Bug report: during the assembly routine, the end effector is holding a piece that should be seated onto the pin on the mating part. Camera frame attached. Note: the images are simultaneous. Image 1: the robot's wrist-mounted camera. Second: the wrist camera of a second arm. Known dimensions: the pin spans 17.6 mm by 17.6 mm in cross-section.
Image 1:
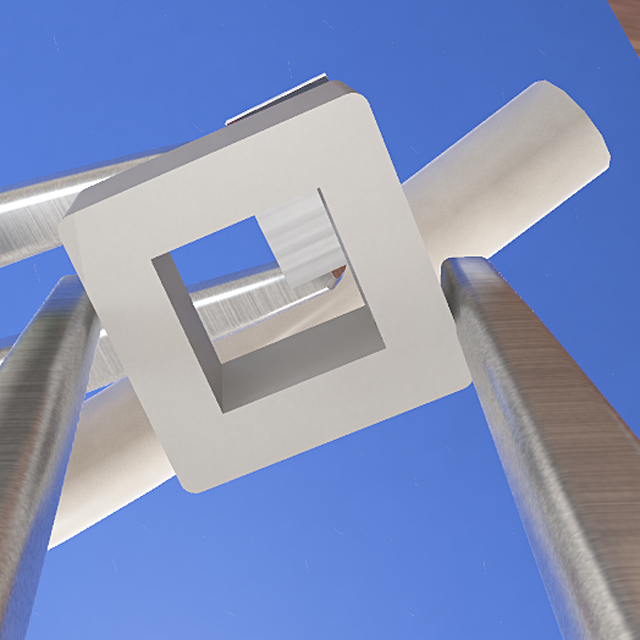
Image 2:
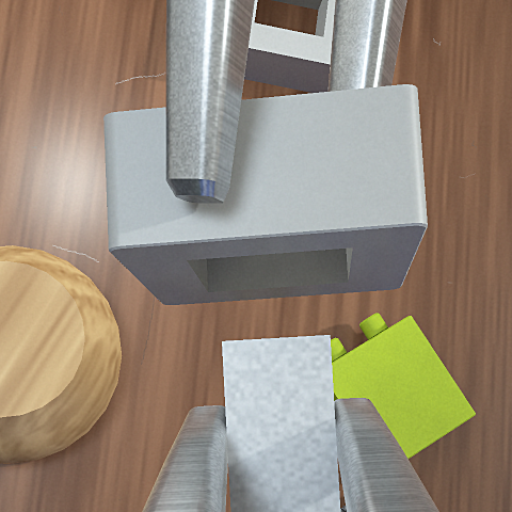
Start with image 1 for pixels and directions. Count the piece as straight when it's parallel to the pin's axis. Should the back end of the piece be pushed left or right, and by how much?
Left, 2.4°

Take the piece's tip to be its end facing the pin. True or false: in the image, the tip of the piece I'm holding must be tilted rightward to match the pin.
True

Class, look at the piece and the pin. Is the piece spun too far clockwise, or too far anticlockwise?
clockwise

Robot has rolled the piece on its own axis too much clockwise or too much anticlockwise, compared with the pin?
clockwise

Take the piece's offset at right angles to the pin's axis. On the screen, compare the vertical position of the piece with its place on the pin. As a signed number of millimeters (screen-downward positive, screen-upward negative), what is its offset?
+4.7 mm

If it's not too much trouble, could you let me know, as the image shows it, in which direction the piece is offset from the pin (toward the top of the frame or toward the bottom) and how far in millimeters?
Toward the bottom of the frame, 4.7 mm

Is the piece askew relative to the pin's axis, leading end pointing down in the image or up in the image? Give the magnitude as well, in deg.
down, 1.1°

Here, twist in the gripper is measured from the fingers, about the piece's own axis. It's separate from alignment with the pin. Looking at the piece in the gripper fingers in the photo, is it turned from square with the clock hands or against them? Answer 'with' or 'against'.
against
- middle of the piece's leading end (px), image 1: (262,266)
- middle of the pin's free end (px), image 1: (317,221)
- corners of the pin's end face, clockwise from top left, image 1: (245,196), (344,149), (388,245), (291,289)
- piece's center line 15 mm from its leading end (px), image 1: (267,294)
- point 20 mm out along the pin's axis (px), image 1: (325,254)
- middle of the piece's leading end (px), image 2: (273,272)
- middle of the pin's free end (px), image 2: (276,343)
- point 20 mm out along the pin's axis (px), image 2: (269,228)
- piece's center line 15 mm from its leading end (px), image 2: (268,181)
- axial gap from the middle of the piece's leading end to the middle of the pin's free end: 10.5 mm
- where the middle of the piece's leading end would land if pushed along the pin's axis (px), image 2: (277,337)
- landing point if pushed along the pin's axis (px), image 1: (261,248)
